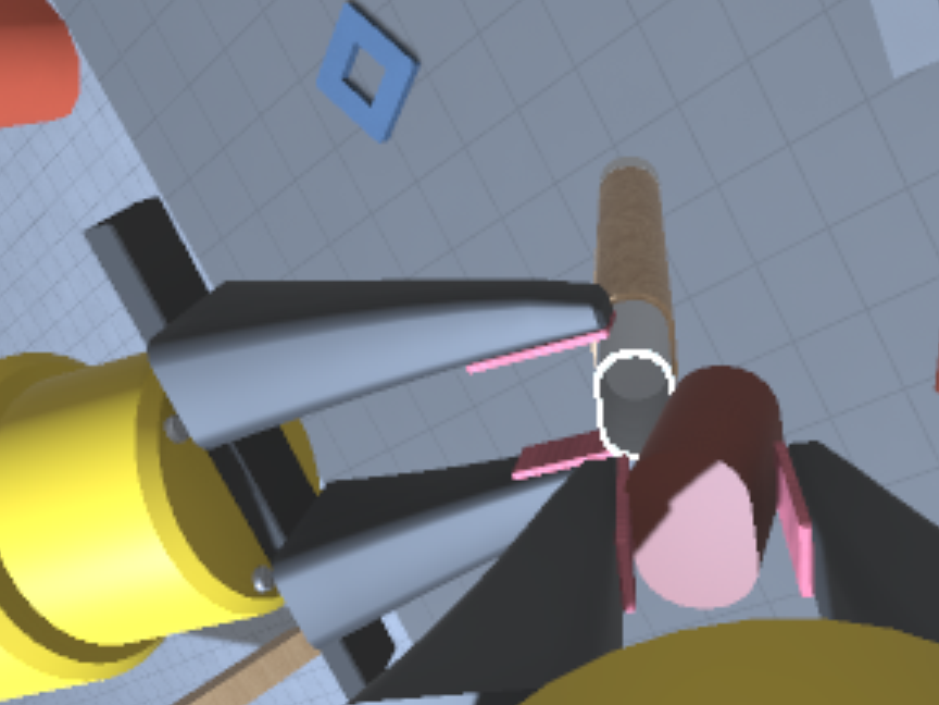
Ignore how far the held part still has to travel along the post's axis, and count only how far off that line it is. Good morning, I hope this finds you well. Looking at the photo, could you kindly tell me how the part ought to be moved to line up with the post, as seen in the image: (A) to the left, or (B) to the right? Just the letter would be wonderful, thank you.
A
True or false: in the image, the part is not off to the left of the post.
True
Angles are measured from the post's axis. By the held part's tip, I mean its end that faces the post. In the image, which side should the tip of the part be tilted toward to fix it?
Left
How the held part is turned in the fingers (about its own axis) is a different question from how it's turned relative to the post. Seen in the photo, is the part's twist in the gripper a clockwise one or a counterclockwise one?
It's a counterclockwise twist.
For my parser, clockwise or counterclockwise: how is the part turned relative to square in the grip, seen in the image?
counterclockwise
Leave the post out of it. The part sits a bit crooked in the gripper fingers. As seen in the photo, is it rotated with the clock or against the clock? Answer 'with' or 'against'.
against
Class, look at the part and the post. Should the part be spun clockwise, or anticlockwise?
clockwise
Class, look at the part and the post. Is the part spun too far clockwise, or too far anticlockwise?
anticlockwise
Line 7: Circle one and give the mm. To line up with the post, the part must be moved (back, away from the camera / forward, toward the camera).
Back, away from the camera, 3 mm
